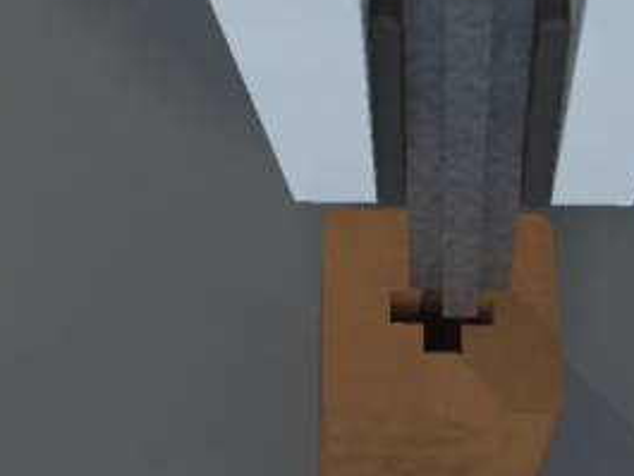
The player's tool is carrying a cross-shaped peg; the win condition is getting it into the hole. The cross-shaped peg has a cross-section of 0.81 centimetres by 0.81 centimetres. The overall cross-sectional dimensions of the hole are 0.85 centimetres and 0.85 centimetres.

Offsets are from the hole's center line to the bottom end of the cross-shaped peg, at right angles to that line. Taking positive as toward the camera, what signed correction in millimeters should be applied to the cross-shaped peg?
+1.9 mm
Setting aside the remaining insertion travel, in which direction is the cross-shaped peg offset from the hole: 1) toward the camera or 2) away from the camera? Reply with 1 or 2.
2
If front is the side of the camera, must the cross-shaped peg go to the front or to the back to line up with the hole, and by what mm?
To the front, 1.9 mm.
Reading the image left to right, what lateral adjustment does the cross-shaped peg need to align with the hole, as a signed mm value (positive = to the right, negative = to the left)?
-0.9 mm
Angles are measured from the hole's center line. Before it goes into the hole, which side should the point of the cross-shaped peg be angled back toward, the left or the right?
It should be angled back toward the left.
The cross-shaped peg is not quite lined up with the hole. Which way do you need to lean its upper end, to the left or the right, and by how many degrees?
To the right, 5.0°
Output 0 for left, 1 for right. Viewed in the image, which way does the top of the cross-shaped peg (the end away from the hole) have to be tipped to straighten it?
1
